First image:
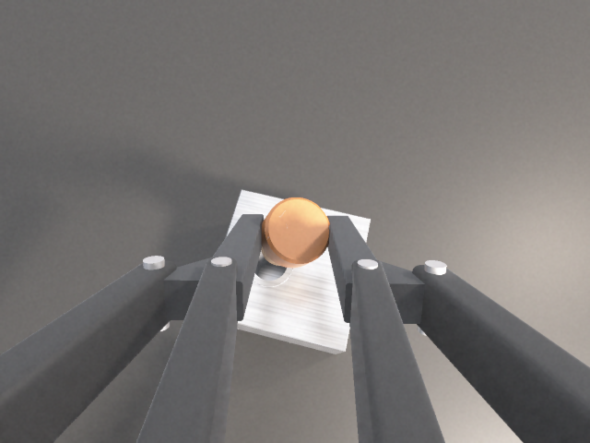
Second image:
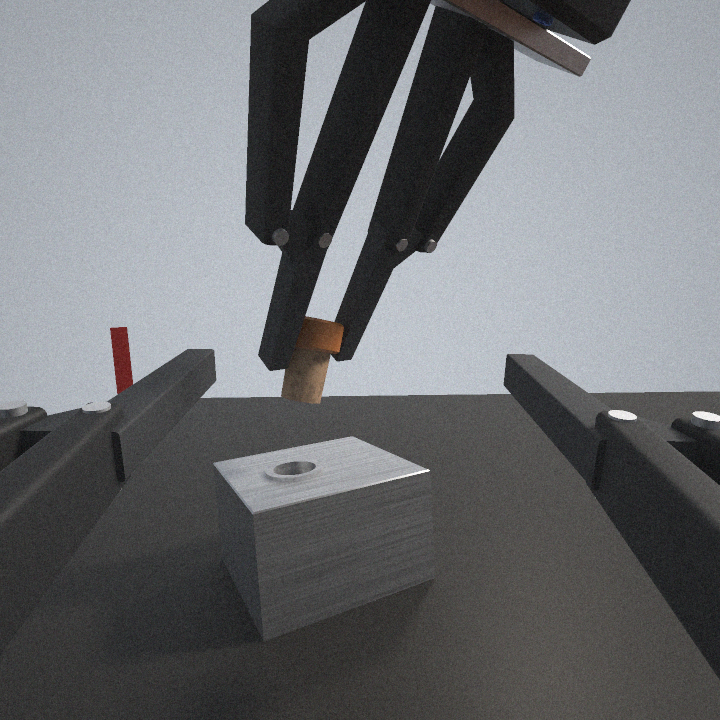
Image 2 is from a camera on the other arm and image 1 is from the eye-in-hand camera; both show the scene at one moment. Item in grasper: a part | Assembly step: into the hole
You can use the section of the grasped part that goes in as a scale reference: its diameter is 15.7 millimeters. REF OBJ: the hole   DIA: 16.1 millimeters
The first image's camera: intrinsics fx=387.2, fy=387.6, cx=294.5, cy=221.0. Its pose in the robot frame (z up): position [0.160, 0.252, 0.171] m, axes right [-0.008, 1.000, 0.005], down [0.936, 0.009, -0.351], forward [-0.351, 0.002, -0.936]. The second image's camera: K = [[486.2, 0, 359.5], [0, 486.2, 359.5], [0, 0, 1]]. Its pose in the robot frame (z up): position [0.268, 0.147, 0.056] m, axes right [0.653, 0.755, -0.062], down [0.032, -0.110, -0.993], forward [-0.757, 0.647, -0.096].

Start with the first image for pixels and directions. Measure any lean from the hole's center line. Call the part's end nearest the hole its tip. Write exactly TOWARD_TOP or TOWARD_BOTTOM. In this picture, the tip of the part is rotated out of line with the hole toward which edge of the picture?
TOWARD_TOP
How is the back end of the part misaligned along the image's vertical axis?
Tilted down
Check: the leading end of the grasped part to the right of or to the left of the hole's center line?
right
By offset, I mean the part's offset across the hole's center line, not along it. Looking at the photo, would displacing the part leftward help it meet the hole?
Yes
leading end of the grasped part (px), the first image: [279, 246]
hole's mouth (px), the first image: [269, 263]
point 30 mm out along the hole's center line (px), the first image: [265, 243]
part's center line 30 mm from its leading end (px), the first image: [298, 229]
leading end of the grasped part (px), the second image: [300, 399]
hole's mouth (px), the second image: [294, 467]
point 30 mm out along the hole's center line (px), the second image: [288, 388]
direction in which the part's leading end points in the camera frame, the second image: [-0.19, 0.98, 0.01]
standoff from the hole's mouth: 25 mm
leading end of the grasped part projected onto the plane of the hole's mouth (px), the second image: [305, 464]
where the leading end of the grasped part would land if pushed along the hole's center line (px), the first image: [281, 262]
